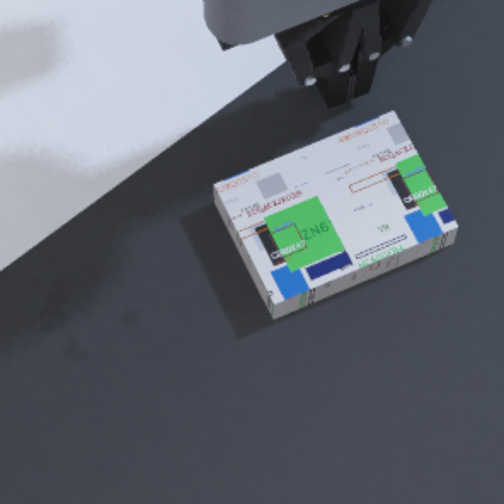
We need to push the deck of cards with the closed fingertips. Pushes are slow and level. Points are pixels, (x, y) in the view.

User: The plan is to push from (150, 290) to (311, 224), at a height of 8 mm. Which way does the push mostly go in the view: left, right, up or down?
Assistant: right

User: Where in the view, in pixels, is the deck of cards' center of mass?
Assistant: (334, 213)

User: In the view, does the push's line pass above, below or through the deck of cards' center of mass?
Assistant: Through it

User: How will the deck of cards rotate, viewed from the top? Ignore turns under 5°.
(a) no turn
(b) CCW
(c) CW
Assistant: a
